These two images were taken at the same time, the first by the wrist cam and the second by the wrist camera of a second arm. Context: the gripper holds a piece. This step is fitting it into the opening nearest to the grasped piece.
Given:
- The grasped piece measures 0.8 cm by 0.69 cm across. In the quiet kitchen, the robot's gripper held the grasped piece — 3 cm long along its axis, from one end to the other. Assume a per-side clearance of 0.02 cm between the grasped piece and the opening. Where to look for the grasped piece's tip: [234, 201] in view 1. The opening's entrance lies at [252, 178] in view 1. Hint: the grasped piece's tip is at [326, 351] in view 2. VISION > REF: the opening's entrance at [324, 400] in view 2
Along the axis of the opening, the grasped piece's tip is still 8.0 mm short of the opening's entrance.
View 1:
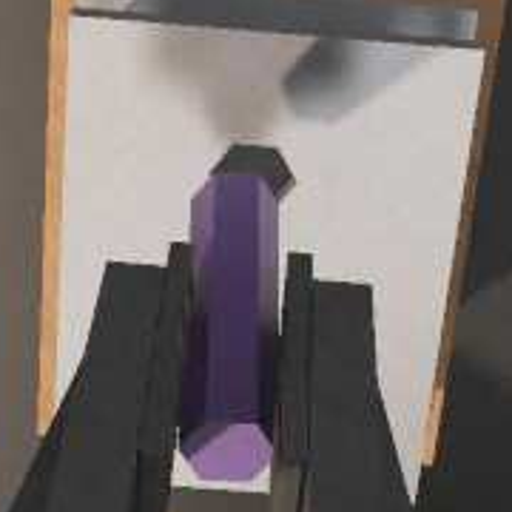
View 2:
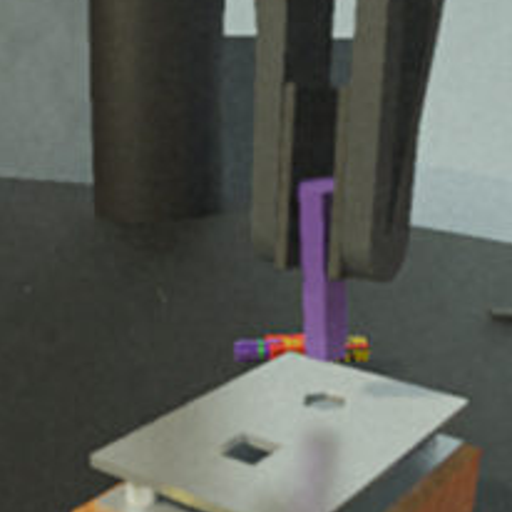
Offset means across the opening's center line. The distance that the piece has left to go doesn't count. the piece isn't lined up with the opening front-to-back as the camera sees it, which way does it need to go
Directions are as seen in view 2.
forward, toward the camera

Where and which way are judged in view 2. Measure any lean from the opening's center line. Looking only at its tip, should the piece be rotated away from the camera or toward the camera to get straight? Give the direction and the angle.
Toward the camera, 9°

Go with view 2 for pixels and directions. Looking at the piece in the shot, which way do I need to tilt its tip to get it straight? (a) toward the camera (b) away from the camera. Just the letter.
a

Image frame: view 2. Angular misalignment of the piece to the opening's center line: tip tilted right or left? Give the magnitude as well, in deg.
3 degrees right

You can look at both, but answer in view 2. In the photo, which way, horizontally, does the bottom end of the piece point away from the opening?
Right

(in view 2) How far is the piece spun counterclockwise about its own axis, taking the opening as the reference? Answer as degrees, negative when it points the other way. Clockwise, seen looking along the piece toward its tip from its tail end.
0

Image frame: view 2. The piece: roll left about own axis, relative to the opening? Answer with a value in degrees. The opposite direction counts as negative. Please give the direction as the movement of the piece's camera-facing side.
0

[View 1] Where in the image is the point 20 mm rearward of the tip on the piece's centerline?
[230, 360]

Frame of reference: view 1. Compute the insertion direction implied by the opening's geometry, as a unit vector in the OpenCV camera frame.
[0.01, -0.49, 0.87]

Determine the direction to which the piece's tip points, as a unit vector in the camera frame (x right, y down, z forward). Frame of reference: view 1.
[0.00, -0.62, 0.79]

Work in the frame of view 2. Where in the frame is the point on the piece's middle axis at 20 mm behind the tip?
[323, 243]

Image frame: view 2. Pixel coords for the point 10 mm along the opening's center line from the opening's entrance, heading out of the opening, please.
[327, 346]

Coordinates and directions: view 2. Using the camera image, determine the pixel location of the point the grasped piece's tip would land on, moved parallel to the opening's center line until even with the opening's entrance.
[324, 394]

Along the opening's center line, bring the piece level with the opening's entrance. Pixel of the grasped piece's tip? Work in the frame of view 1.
[238, 156]
